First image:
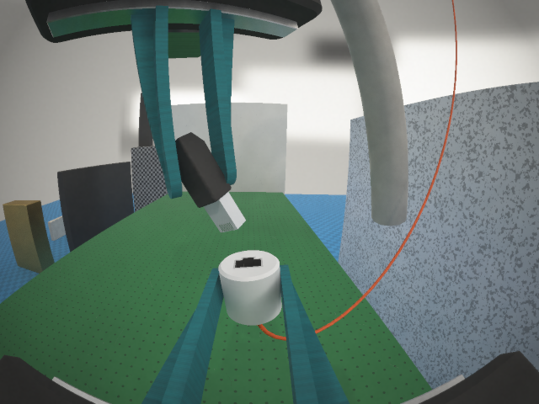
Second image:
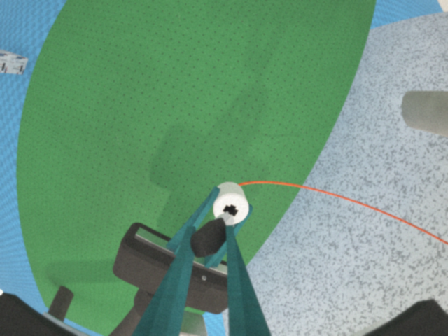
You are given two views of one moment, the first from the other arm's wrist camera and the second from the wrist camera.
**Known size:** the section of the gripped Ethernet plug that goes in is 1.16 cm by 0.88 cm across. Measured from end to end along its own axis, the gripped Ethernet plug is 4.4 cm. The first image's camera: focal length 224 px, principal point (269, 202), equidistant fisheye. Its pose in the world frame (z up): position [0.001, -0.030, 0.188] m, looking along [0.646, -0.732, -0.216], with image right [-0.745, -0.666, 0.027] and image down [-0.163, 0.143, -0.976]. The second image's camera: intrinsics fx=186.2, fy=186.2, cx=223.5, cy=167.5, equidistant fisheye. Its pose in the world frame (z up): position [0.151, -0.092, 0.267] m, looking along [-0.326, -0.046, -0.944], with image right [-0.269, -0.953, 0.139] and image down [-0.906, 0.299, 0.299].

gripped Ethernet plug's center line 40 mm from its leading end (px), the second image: (201, 246)
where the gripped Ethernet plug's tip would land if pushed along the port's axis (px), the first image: (237, 263)
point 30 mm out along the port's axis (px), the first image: (241, 200)
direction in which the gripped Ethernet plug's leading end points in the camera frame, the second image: [0.35, -0.11, 0.93]
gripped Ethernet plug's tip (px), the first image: (233, 226)
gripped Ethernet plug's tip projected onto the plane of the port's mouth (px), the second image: (225, 208)
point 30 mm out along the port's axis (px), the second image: (234, 231)
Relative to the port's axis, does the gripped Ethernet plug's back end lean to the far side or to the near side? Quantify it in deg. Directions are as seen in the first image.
near side, 1.6°
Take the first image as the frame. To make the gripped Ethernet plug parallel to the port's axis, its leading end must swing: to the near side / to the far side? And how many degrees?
near side, 1.6°
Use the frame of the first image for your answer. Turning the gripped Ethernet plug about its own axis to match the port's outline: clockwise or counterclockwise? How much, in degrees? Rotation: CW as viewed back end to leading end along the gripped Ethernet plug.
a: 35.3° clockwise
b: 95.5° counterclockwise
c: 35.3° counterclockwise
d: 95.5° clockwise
c
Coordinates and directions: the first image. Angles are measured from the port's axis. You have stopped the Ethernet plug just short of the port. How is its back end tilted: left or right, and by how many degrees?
Left, 25.3°
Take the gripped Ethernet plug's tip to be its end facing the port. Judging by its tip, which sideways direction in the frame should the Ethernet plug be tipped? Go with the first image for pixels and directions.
Left
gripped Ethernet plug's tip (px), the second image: (227, 219)
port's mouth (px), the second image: (230, 210)
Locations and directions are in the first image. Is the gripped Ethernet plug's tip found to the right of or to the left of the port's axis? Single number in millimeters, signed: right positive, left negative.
-4.8
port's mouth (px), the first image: (248, 263)
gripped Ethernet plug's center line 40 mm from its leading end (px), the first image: (184, 147)
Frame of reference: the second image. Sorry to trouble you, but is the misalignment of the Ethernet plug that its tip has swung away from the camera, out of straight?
Yes
